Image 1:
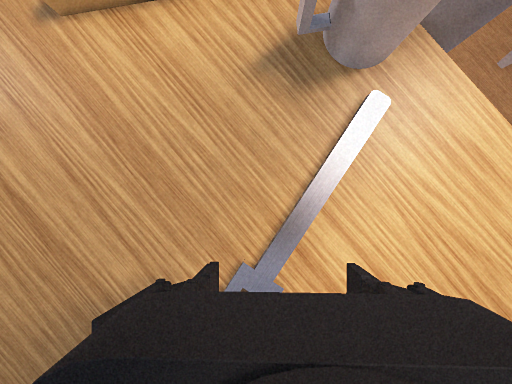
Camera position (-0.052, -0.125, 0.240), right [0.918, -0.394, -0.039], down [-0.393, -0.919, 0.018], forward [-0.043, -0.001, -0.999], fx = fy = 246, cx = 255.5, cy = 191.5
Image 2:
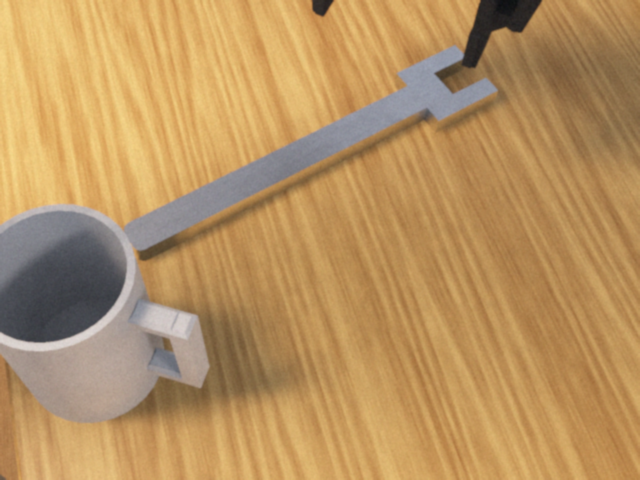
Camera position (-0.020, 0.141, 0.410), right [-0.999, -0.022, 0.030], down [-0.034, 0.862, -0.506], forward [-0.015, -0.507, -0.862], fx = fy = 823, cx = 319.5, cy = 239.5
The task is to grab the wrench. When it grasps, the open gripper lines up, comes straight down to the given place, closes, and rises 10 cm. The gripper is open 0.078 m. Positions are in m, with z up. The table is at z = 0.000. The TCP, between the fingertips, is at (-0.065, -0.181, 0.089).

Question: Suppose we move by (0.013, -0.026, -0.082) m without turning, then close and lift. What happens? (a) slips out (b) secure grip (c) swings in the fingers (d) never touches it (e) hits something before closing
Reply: e

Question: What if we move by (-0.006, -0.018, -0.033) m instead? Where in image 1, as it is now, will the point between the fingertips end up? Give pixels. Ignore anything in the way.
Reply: (281, 288)

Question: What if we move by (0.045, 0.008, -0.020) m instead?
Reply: (336, 232)
